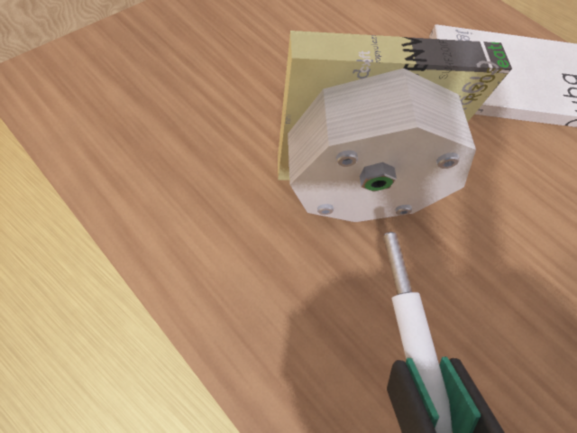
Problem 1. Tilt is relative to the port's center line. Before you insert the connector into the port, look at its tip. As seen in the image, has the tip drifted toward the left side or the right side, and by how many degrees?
The left side, 4 degrees
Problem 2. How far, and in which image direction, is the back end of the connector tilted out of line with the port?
4° to the right
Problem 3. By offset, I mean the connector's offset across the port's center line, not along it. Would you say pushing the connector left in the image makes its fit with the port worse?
No
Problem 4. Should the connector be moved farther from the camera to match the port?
Yes
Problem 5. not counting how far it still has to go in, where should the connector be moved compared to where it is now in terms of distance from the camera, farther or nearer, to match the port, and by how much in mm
farther, 1.6 mm
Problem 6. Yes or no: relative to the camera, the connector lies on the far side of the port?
No
